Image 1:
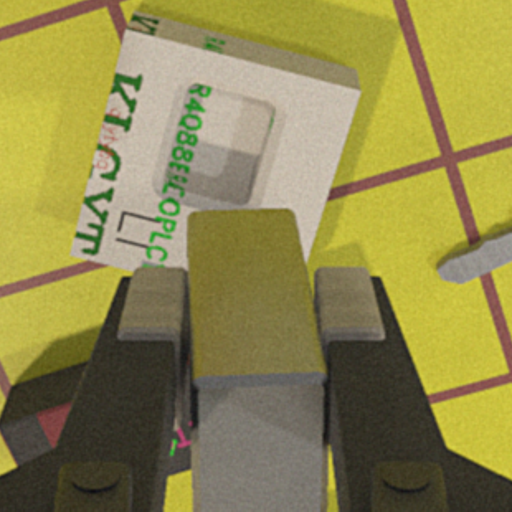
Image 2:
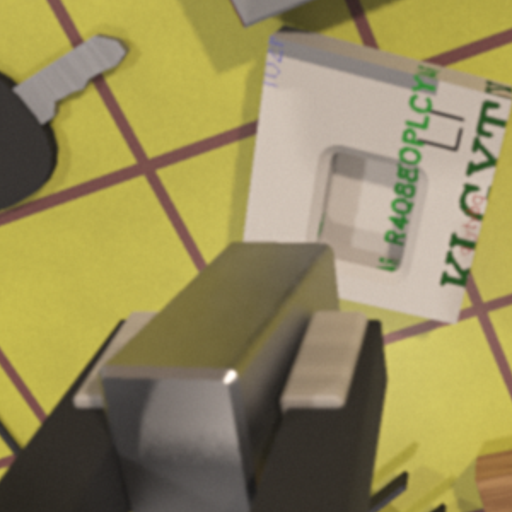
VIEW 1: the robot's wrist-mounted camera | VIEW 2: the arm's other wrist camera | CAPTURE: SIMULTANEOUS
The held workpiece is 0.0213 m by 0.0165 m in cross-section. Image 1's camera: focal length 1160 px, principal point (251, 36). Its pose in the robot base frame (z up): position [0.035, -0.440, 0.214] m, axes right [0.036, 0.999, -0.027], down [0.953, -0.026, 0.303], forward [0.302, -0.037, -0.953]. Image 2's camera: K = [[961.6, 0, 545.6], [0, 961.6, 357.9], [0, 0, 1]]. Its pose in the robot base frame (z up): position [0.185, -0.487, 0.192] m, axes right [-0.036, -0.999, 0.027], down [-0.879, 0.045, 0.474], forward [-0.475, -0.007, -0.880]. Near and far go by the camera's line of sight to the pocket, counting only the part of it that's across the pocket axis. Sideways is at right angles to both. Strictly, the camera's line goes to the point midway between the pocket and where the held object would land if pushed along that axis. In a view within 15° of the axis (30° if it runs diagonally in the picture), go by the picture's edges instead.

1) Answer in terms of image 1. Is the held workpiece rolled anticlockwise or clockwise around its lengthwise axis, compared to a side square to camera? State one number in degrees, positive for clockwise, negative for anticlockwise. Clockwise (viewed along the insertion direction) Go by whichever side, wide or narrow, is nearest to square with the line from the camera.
5

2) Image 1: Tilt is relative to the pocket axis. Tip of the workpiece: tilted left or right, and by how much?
Left by 5°

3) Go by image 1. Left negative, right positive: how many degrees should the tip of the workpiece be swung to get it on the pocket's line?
5°

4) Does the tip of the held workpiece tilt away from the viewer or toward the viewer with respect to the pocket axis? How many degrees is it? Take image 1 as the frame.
Toward, 1°

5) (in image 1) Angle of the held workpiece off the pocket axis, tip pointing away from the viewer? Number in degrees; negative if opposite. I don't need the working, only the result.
-1

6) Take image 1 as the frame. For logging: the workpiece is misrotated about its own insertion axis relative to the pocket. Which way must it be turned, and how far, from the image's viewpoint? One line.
clockwise 15 degrees

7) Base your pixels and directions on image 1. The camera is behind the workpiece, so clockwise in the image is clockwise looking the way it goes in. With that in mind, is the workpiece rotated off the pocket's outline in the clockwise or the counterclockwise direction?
It's rotated off in the counterclockwise direction.

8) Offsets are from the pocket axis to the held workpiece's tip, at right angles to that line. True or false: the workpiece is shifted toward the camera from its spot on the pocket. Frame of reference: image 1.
False

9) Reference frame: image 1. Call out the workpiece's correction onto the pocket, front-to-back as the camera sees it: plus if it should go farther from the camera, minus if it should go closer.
-0.7 mm

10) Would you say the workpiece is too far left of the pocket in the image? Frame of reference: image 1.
No

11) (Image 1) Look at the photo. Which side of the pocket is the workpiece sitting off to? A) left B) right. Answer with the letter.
B
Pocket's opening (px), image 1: (218, 149)
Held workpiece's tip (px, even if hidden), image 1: (241, 268)
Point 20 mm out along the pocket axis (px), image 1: (212, 195)
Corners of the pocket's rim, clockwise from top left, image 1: (188, 84), (278, 108), (247, 212), (159, 189)
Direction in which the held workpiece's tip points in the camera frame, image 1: [-0.06, -0.33, 0.94]
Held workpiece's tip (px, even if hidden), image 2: (289, 304)
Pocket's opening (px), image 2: (365, 217)
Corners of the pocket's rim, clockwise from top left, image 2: (330, 152), (420, 175), (398, 278), (312, 258)
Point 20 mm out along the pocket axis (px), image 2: (349, 256)
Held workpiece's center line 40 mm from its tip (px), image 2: (188, 438)
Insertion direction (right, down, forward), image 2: [-0.03, -0.47, 0.88]
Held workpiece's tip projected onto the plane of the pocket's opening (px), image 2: (335, 211)
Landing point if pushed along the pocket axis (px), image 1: (249, 156)
